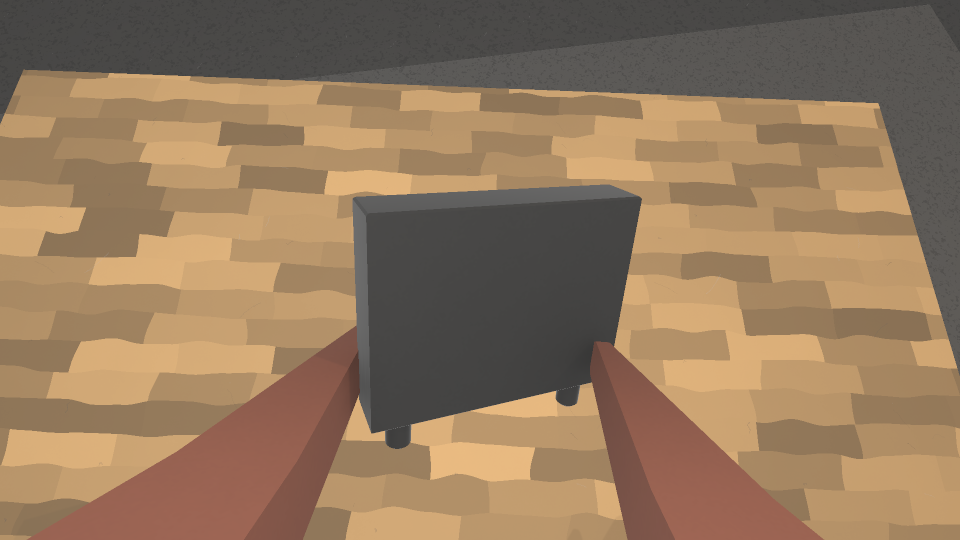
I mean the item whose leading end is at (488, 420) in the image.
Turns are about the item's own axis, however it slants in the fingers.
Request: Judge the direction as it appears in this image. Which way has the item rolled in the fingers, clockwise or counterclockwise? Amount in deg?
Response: 26.5° counterclockwise

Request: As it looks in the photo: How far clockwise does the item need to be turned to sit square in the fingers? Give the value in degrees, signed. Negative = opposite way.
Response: 26.5

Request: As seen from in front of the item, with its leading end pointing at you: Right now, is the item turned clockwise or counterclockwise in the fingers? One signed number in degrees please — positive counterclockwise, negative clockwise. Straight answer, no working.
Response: -26.5
